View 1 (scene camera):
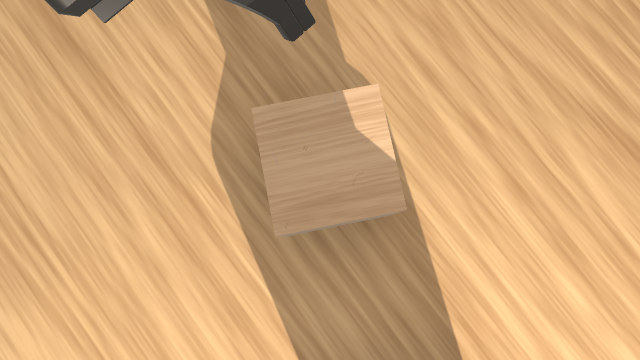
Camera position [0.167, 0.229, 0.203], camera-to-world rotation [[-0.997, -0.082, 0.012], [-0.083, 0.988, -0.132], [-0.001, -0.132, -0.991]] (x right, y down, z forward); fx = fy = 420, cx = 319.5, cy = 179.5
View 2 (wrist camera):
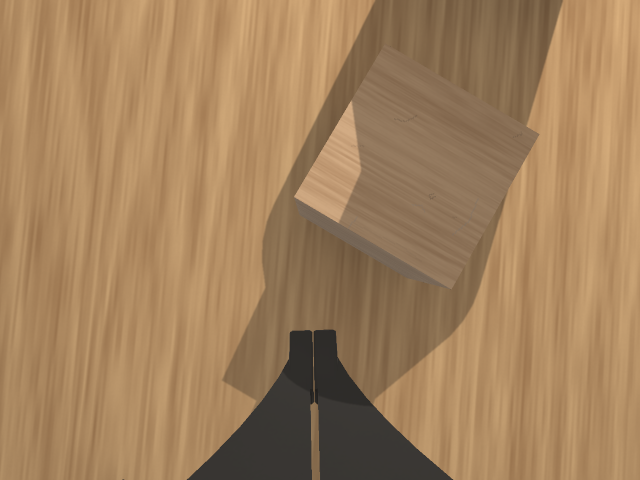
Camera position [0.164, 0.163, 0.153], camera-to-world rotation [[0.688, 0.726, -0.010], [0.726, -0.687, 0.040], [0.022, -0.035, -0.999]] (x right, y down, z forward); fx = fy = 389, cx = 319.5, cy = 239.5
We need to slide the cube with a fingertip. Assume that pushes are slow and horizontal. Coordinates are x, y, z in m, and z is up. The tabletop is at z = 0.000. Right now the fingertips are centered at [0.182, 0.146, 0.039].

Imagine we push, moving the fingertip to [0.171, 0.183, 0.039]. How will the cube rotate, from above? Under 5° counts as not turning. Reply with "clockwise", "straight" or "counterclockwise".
straight

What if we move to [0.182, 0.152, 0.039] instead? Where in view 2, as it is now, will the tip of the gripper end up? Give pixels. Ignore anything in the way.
[326, 324]

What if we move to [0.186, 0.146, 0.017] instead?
[320, 332]
